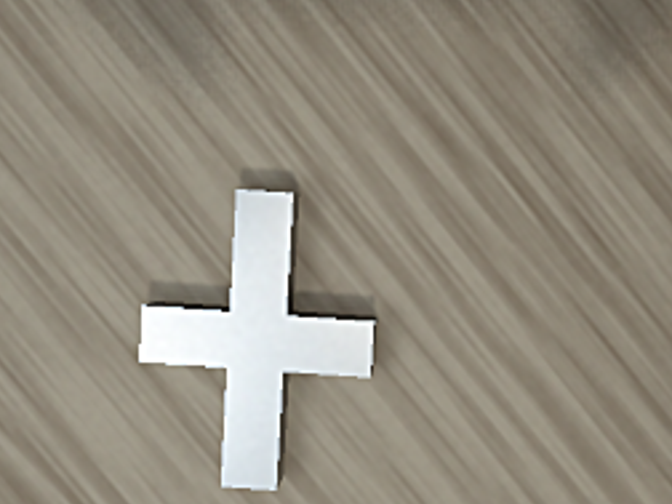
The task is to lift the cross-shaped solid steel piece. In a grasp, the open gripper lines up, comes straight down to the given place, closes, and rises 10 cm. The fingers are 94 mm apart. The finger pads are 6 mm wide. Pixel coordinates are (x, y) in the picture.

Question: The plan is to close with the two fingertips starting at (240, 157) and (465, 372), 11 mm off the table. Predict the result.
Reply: A finger catches its edge, and pushes it aside.
